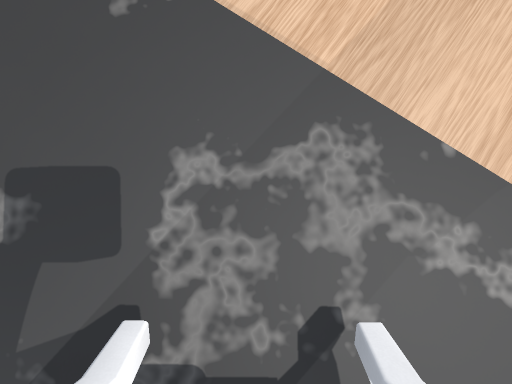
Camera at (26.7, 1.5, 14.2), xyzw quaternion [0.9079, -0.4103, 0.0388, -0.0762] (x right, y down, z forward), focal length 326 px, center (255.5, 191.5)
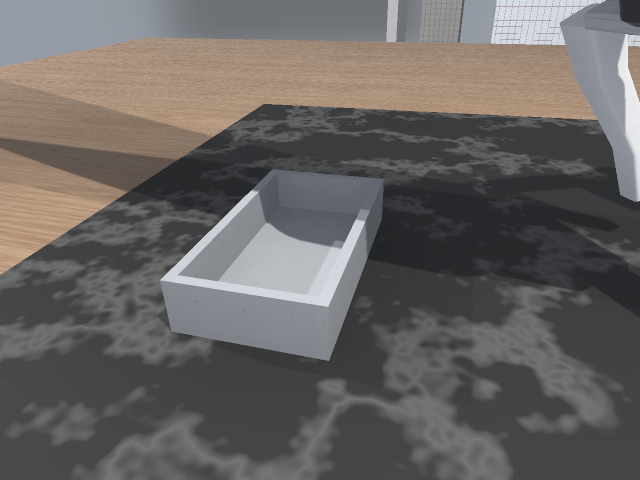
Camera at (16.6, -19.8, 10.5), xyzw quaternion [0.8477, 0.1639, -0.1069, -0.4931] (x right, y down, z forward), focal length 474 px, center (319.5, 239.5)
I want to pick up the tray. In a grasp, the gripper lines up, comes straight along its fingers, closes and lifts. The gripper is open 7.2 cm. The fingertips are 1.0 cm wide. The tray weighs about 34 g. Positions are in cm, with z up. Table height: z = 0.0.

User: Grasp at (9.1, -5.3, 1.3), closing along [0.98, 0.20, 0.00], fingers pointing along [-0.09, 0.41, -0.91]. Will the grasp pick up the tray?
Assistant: Yes
